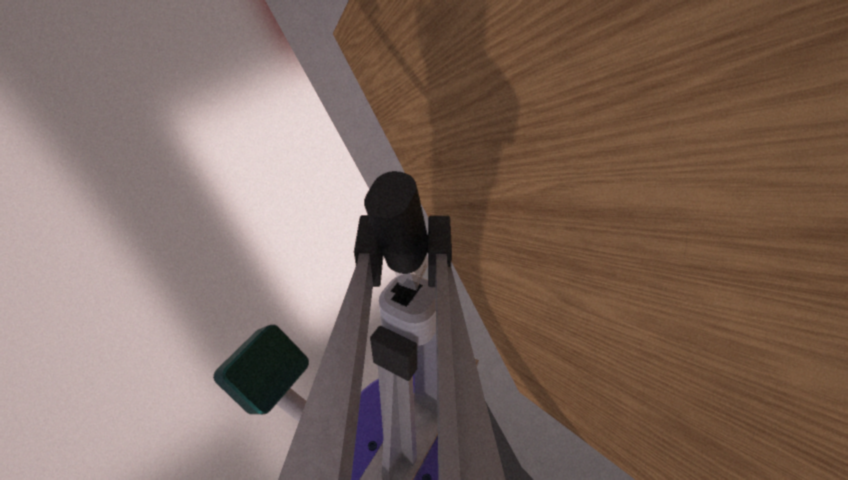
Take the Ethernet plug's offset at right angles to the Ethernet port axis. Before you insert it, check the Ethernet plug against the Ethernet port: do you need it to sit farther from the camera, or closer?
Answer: Closer
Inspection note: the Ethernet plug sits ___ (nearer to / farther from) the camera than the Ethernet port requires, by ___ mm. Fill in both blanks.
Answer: Farther from, 2.6 mm
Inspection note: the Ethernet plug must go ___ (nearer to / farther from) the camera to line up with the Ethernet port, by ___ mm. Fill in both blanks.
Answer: Nearer to, 2.6 mm
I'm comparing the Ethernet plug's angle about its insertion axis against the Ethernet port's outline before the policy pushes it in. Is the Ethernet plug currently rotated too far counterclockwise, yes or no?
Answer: Yes.
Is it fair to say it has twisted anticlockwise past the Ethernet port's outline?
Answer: Yes
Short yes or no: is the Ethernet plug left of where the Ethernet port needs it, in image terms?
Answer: No
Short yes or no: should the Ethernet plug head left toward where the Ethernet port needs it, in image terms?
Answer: Yes
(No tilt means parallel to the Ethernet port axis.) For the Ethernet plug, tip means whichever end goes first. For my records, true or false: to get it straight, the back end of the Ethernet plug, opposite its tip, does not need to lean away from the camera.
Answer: False
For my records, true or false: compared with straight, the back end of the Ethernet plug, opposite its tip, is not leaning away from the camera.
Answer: True
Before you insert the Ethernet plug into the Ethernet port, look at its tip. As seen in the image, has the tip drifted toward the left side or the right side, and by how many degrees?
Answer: The right side, 8 degrees
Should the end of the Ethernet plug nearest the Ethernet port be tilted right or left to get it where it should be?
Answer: left
